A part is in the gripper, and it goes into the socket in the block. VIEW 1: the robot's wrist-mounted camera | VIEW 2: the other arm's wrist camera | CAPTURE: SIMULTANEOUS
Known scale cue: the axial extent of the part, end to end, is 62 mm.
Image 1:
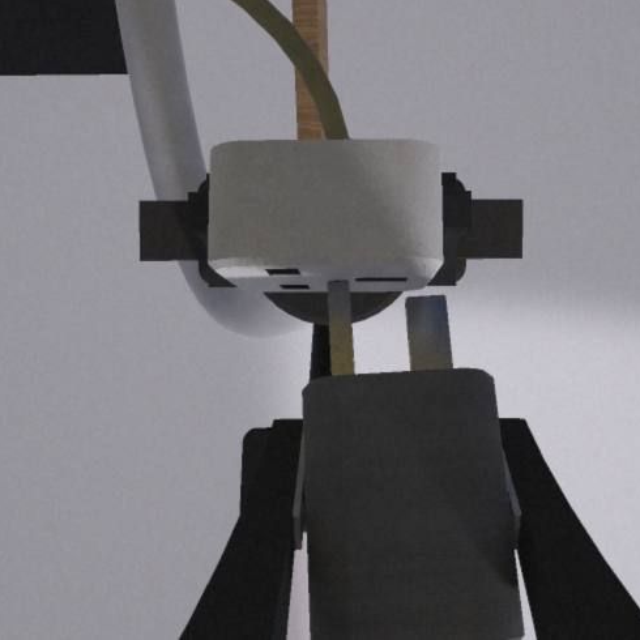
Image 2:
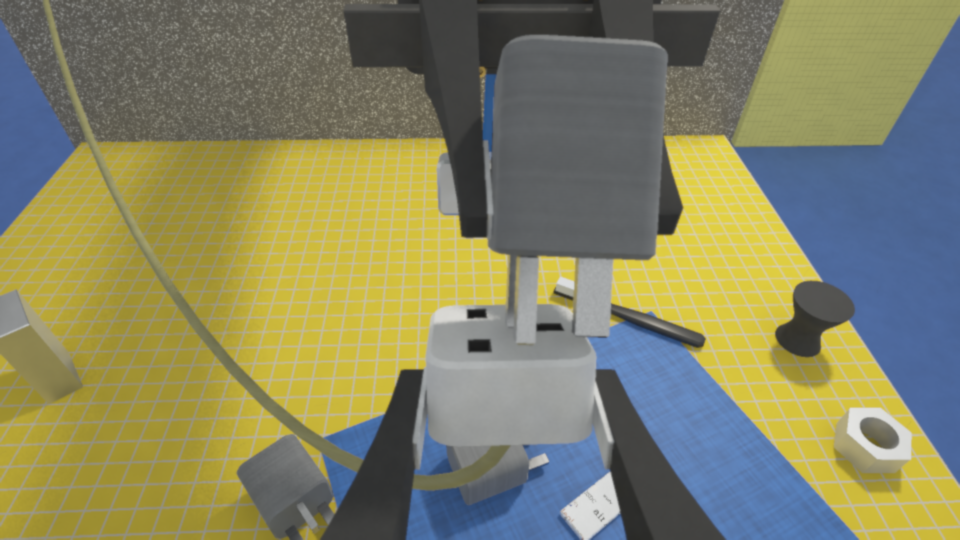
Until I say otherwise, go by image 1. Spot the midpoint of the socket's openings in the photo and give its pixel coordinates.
x=340, y=279
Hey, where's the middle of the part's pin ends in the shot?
x=387, y=300
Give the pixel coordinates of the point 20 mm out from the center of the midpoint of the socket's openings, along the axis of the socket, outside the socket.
x=341, y=388
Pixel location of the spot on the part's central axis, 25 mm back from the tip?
x=397, y=424
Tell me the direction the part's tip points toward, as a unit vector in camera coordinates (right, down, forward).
[-0.06, -0.94, 0.33]
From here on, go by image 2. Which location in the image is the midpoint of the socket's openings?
x=514, y=327
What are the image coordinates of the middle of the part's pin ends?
x=558, y=335
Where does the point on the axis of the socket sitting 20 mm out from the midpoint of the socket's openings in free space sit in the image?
x=515, y=252
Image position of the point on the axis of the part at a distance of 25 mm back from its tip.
x=563, y=228
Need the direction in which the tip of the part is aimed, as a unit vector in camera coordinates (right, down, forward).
[-0.04, 1.00, 0.06]
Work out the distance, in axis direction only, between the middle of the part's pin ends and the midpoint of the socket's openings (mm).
3
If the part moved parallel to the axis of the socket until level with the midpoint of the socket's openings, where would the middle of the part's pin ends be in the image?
x=558, y=345
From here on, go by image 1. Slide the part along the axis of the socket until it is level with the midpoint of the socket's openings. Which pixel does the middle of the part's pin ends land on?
x=387, y=287
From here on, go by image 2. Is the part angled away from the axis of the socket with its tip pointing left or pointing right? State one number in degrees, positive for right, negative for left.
-1.4
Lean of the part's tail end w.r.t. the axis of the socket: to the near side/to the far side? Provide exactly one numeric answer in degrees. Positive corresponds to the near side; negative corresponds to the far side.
-12.7
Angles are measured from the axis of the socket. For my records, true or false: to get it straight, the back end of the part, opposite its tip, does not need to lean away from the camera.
True
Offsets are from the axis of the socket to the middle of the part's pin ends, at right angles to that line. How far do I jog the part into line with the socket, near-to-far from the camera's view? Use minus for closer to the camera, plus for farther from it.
+11 mm
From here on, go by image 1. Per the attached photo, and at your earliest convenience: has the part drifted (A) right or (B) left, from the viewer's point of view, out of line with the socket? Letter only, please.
A
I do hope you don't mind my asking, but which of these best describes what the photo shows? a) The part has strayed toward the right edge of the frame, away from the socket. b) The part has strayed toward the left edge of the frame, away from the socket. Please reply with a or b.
a
